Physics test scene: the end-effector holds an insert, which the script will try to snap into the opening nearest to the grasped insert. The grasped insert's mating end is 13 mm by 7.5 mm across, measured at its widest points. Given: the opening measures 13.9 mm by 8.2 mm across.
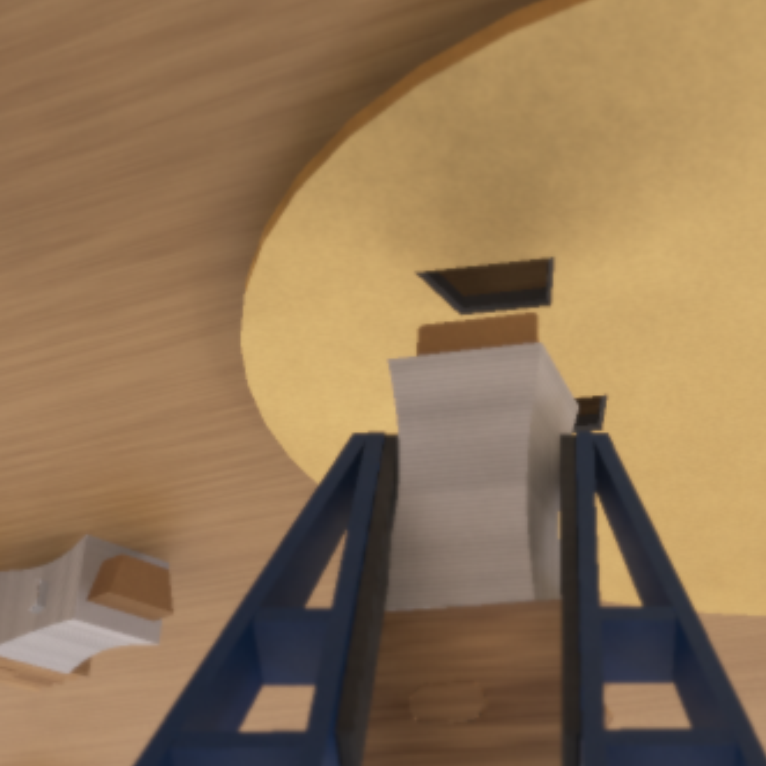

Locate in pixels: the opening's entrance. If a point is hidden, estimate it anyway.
[495, 288]
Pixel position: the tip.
[488, 334]
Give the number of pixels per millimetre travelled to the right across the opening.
9.2
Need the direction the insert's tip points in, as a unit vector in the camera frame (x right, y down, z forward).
[0.01, -0.93, 0.37]
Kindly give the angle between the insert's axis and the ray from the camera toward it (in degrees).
61 deg
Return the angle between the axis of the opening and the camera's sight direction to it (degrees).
57 deg
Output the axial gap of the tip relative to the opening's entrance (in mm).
7 mm
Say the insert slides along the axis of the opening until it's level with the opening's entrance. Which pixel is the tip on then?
[490, 278]
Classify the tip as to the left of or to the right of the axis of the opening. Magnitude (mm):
left, 1 mm
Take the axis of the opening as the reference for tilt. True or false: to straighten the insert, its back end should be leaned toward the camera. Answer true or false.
true
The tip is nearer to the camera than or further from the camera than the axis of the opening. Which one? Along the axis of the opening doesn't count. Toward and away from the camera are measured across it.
nearer
